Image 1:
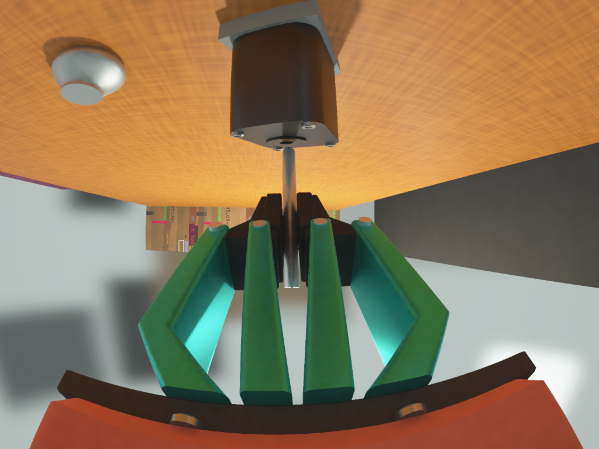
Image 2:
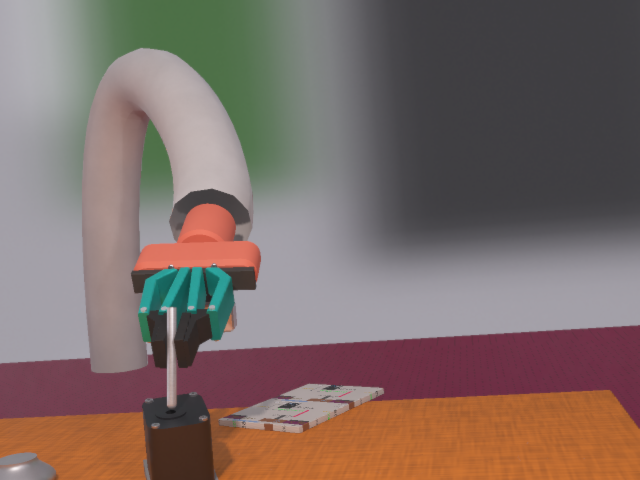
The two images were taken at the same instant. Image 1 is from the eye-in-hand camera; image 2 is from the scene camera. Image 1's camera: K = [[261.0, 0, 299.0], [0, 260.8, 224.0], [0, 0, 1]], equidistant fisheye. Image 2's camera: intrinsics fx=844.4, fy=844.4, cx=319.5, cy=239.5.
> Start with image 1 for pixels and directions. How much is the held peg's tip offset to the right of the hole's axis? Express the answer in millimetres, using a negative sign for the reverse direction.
1.1
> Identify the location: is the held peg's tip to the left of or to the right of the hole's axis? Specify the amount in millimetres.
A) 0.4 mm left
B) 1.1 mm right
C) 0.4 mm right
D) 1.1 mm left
B
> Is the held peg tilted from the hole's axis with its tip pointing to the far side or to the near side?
far side
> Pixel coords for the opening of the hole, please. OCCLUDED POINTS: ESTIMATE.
(286,142)
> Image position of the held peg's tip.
(288,147)
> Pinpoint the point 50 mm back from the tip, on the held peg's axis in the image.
(290,244)
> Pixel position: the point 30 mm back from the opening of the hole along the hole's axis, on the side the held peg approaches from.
(288,201)
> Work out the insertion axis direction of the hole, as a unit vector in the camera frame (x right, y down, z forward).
[-0.03, -0.99, -0.12]
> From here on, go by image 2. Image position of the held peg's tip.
(171,409)
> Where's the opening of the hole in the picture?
(170,412)
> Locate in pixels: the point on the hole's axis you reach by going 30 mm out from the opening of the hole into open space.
(167,370)
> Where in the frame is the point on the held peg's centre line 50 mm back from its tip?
(171,335)
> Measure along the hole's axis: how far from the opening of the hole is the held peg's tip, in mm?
2.5 mm
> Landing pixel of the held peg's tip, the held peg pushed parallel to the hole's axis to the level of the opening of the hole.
(172,412)
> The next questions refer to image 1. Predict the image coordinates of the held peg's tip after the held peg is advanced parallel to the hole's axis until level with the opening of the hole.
(288,143)
